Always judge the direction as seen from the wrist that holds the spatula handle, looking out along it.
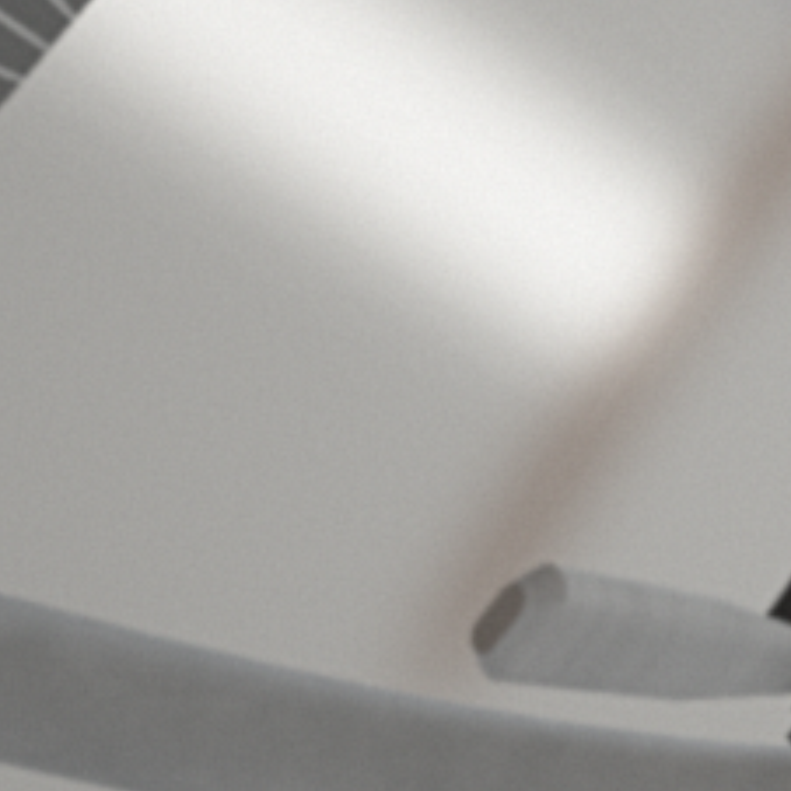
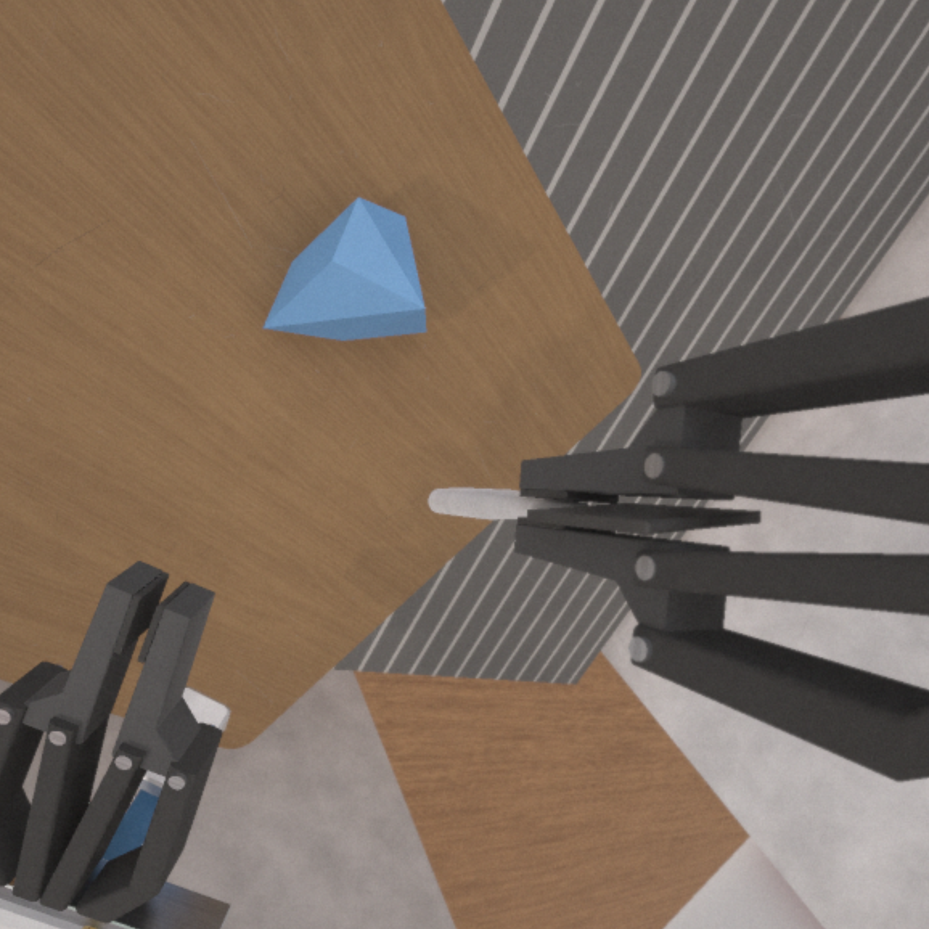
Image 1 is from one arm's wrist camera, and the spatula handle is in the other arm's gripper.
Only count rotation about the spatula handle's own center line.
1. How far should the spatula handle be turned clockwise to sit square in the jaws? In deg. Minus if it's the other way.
+7

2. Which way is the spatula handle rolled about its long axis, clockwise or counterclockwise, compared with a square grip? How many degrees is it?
counterclockwise, 7 degrees

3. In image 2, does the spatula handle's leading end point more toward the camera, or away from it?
away
